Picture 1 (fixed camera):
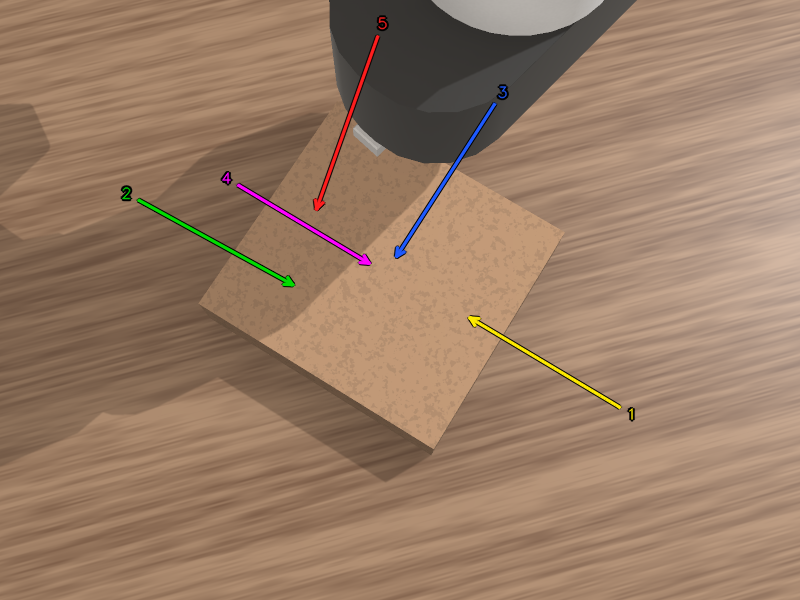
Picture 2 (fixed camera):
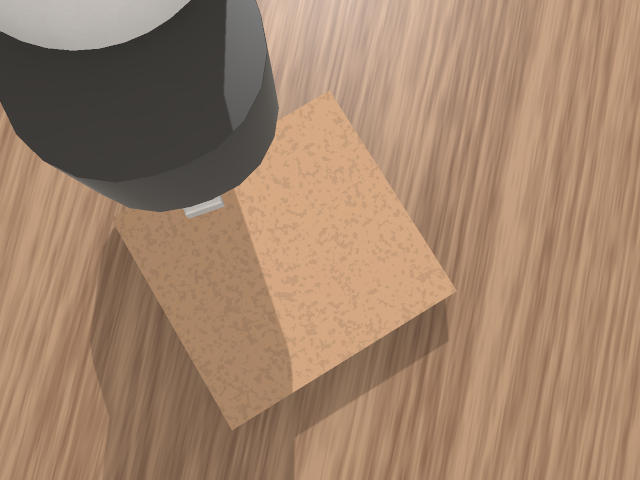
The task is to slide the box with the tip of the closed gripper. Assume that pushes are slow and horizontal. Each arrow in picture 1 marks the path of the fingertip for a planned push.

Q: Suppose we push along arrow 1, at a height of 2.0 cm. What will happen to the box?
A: It slides along with almost no turn.
